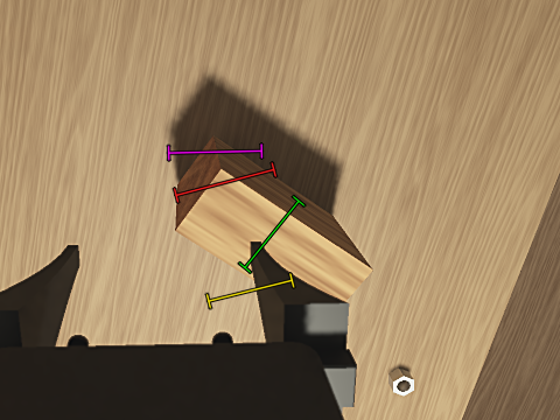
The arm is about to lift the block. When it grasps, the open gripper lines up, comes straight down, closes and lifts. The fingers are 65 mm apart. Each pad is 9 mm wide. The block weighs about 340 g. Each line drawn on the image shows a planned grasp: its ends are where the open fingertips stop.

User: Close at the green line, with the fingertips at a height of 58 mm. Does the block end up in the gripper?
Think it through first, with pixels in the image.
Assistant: Open fingertips: (244, 267) and (298, 201)
Way in: clear.
The fingers overlap it by 25 mm from their tips.
Width at the pads: 52 mm
Once gripped, the pads press on it head-on.
Weight: about 340 g
Center of mass: (264, 222), 3 mm horizontally from the middle of where it's gripped
The pads can hold that.
Answer: Yes
